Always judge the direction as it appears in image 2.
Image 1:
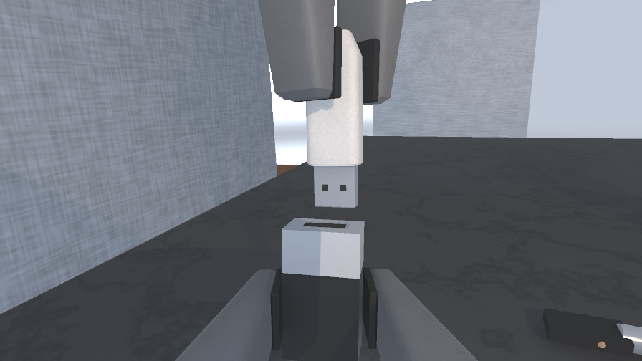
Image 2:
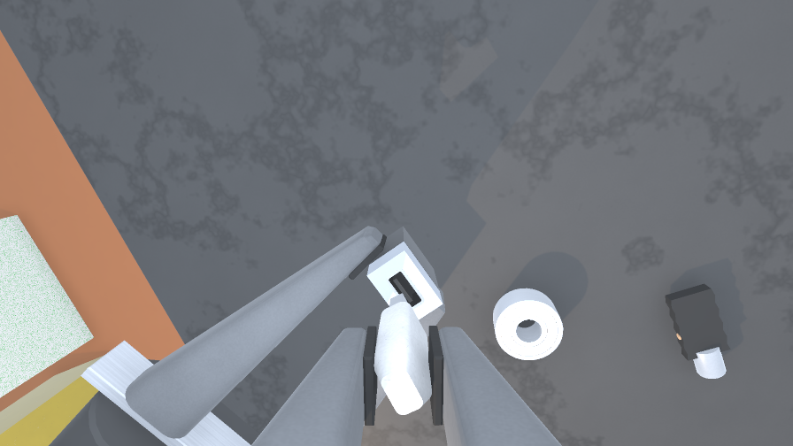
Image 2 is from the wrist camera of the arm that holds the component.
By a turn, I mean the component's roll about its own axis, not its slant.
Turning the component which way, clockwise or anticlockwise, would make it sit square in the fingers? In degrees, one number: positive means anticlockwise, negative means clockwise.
-27
